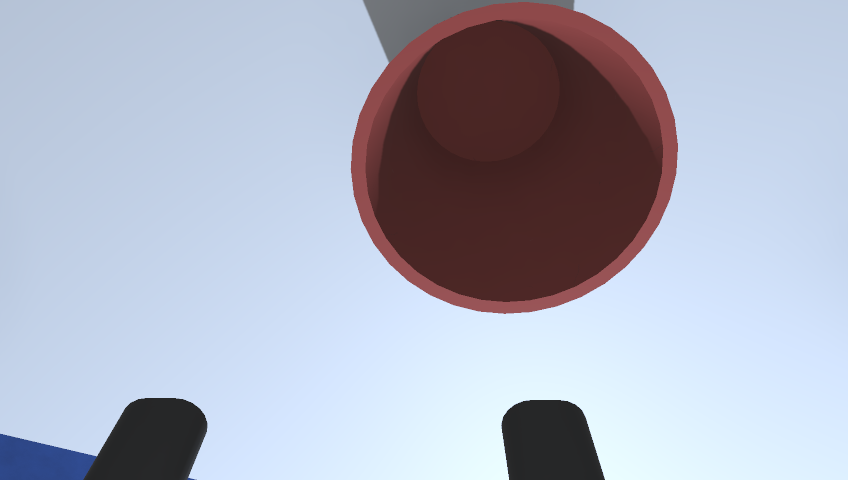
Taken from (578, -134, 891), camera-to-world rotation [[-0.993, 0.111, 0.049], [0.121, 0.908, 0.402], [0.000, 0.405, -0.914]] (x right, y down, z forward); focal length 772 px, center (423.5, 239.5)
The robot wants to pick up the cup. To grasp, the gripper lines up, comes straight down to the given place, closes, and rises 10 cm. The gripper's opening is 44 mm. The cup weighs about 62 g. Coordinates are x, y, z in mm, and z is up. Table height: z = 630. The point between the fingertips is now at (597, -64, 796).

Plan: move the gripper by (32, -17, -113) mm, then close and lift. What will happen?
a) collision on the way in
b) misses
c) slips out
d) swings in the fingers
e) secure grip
a

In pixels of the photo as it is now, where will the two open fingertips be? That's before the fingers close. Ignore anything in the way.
(183, 129) and (342, 130)

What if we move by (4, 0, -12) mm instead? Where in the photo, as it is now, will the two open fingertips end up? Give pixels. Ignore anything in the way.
(203, 379) and (471, 381)
